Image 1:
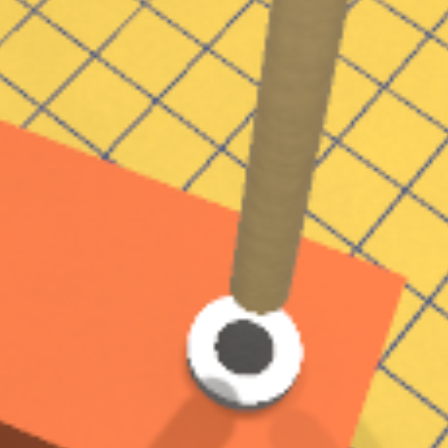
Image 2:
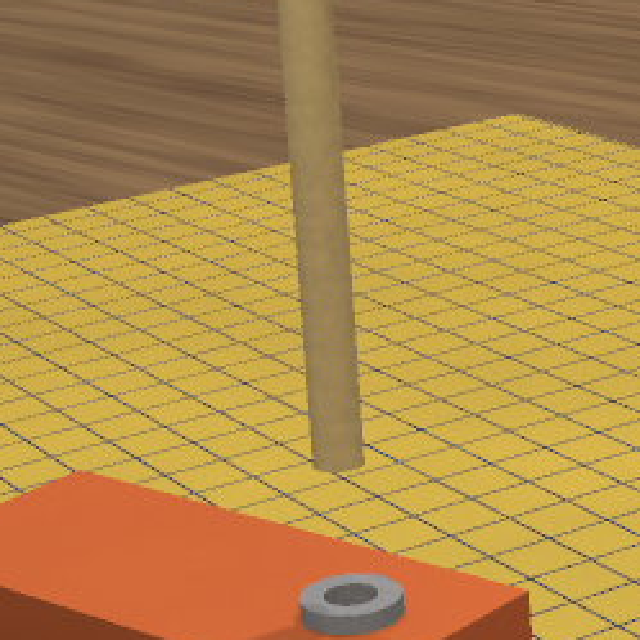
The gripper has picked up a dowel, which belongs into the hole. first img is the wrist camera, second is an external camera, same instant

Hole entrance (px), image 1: (244, 347)
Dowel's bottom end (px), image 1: (259, 287)
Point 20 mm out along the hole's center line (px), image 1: (273, 239)
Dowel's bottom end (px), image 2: (338, 464)
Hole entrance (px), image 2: (350, 594)
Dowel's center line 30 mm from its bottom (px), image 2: (312, 107)
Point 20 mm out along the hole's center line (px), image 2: (331, 372)
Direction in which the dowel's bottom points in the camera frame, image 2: [0.06, 0.97, 0.25]
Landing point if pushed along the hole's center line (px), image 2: (349, 594)
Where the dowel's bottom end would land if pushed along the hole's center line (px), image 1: (244, 348)

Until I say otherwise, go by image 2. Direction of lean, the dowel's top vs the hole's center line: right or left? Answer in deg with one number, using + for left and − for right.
-1

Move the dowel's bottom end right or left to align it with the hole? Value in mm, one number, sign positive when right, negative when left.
0.1

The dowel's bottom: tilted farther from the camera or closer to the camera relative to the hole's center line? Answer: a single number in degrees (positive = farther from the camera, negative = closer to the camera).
-5
